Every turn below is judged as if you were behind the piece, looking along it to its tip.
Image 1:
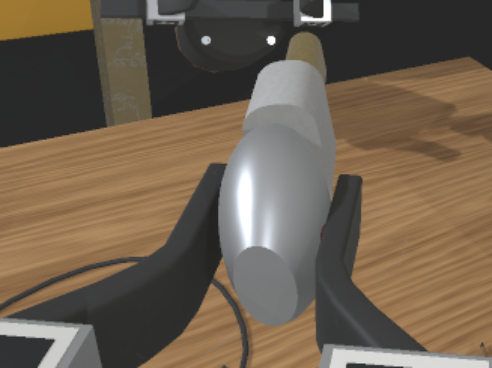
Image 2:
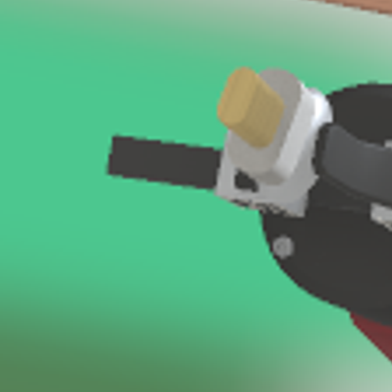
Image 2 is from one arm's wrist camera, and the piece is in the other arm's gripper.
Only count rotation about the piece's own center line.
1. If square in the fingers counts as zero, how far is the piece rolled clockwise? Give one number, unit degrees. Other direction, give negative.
-10
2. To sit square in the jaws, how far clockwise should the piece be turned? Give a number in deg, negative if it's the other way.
+10
